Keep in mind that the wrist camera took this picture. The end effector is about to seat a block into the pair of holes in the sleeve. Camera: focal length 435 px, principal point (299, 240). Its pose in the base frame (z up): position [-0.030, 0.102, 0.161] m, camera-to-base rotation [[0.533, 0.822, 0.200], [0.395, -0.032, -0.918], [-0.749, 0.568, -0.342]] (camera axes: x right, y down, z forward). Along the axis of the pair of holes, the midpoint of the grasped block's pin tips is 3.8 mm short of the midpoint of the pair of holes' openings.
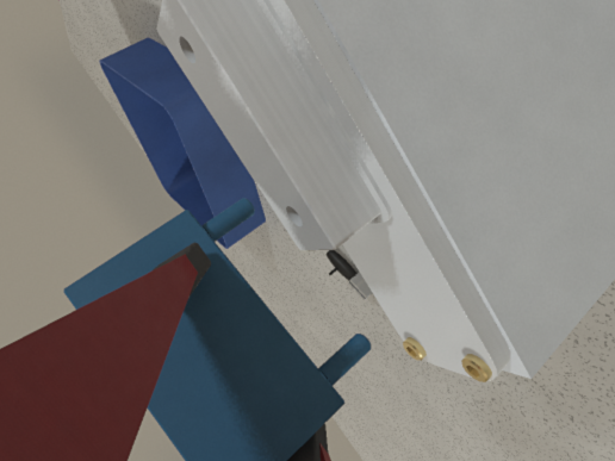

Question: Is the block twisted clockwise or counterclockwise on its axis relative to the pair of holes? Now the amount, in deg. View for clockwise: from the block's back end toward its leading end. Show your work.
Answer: Across its leading end, its midline runs from (244, 197) to (372, 347)
Matched to the pair of holes, that would run from (251, 186) to (355, 346)
So it's rolled about 23° counterclockwise
So: 23 deg counterclockwise
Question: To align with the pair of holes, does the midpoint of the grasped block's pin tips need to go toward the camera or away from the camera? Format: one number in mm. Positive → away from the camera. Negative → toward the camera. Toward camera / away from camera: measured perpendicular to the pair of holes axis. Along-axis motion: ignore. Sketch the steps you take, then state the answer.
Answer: Leading end at (305, 270), pair of holes at (243, 136)
Gap along the axis ≈ 3.8 mm
Pushed straight in, it lands at (318, 259)
Its miss has a component of 8.8 px away from the camera
Scale that way ≈ 1.72 px/mm
Offset = 8.8 / 1.72 = 5.1 mm
So: -5.1
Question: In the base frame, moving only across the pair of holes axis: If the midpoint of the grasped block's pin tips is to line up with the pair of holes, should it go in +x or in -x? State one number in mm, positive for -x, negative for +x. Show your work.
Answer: Move down in the image ≈ -30.2 mm, along [0.99, 0.11, 0.00]
Move away from the camera ≈ -5.1 mm, along [0.11, -0.99, 0.00]
x: -30.2 × 0.99 + -5.1 × 0.11 = -30.5 mm
So: 30.5
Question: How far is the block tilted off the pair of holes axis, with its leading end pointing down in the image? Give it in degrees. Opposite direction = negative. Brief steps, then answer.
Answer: Leading end at (305, 270)
30 mm back along its center line: (190, 361)
If it were straight, that would be at (190, 361)
The difference has a component of 0.0 px down in the image
At about 5.11 px/mm, that's 0.0 / 5.11 = 0.0 mm
Its back end leans asin(0.0 / 30) = 0° that way
So: 0
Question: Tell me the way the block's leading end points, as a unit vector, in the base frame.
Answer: [0.00, 0.00, -1.00]
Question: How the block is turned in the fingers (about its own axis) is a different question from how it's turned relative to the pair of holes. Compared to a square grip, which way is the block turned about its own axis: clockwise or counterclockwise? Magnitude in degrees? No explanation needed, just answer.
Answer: 23 deg counterclockwise
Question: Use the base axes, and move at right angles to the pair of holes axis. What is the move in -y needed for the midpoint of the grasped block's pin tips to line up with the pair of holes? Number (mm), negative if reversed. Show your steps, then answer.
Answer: Move down in the image ≈ -30.2 mm, along [0.99, 0.11, 0.00]
Move away from the camera ≈ -5.1 mm, along [0.11, -0.99, 0.00]
y: -30.2 × 0.11 + -5.1 × -0.99 = 1.7 mm
So: -1.7
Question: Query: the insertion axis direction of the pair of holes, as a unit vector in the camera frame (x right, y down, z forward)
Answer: [0.75, -0.57, 0.34]
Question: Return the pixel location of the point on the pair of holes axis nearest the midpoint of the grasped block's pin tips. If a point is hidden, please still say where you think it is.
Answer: (228, 146)
